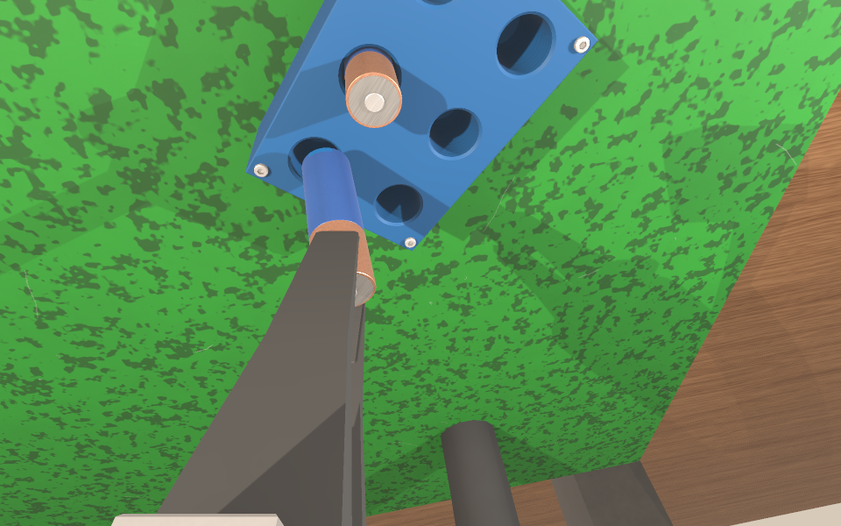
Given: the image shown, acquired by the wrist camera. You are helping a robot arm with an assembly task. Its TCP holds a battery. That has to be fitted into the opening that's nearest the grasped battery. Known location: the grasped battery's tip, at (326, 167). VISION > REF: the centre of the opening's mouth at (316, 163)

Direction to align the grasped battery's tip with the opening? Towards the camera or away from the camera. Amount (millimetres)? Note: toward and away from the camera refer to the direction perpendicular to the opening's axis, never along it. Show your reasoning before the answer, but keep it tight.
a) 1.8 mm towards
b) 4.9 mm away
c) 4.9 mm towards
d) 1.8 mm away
Tip at (326, 167), opening at (316, 163)
Gap along the axis ≈ 11.7 mm
Pushed straight in, it lands at (326, 154)
Its miss has a component of 9.4 px towards the camera
Scale that way ≈ 1.93 px/mm
Offset = 9.4 / 1.93 = 4.9 mm
=> b

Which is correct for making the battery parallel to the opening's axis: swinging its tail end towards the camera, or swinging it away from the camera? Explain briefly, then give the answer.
Tip at (326, 167)
30 mm back along its center line: (333, 213)
If it were straight, that would be at (325, 206)
The difference has a component of 6.7 px away from the camera
At about 2.08 px/mm, that's 6.7 / 2.08 = 3.2 mm
Its tail end leans asin(3.2 / 30) = 6° that way, so its tip points towards the camera
=> towards

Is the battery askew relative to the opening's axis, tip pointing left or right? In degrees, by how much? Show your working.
Tip at (326, 167)
30 mm back along its center line: (333, 213)
If it were straight, that would be at (325, 206)
The difference has a component of 9.0 px right
At about 2.59 px/mm, that's 9.0 / 2.59 = 3.5 mm
Its tail end leans asin(3.5 / 30) = 7° that way, so its tip points left
=> left, 7°

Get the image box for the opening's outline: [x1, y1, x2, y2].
[290, 139, 342, 184]

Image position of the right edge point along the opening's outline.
(342, 165)

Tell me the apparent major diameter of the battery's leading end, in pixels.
48 px

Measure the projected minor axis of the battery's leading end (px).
39 px

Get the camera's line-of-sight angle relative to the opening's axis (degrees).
29°

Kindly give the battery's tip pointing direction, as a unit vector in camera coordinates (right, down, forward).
[-0.23, -0.75, 0.62]
